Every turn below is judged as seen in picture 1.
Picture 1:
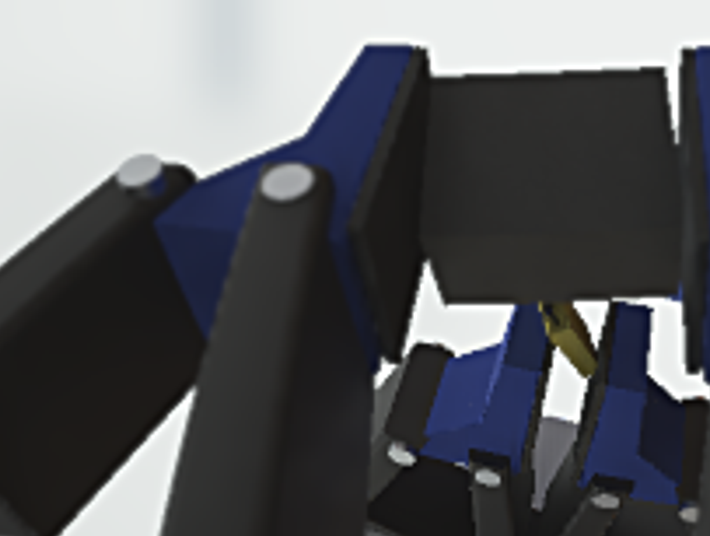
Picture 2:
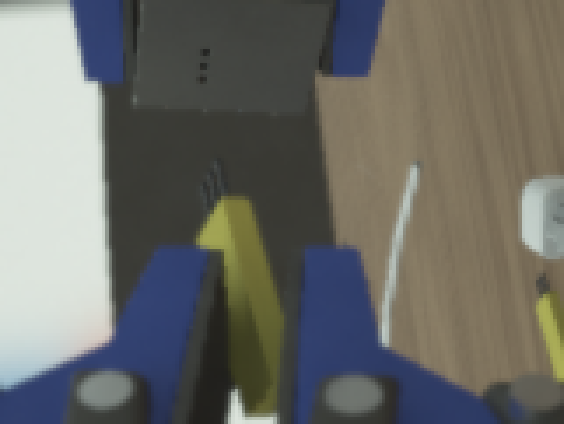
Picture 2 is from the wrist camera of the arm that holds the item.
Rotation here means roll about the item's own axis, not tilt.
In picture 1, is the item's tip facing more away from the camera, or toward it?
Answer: Toward
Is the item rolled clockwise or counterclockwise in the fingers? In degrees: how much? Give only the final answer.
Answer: Counterclockwise, 28 degrees
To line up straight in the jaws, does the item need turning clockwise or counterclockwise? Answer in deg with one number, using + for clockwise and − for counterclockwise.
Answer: 28
